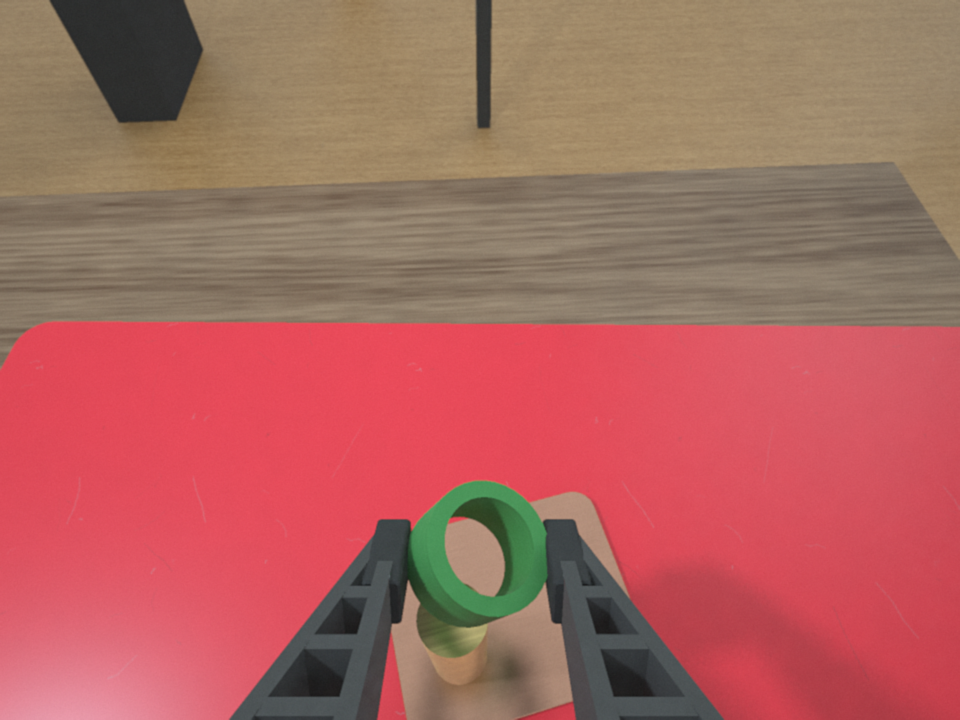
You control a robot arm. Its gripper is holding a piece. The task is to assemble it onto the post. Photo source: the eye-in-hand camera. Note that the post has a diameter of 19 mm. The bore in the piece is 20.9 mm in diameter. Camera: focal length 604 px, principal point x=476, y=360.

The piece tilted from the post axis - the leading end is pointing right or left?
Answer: left
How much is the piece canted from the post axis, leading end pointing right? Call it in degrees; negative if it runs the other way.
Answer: -23
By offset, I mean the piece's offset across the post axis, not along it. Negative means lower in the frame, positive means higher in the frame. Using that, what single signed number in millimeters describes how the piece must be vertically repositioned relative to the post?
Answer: -7.1 mm
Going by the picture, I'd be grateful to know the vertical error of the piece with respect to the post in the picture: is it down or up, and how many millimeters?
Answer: Up, 7.1 mm
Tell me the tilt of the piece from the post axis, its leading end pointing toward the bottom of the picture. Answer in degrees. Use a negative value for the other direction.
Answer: -2
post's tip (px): x=452, y=618
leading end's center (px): x=463, y=561
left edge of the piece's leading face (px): x=405, y=555
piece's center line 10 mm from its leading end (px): x=480, y=551
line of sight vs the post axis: 11 degrees
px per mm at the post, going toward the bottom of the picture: 4.0
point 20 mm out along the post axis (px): x=448, y=601
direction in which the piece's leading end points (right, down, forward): [-0.39, 0.49, 0.78]
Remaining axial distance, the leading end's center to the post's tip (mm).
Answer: Unclear when looking along the axis: roughly 18 to 37 mm. A look from the side would settle it.
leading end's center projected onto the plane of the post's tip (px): x=466, y=590
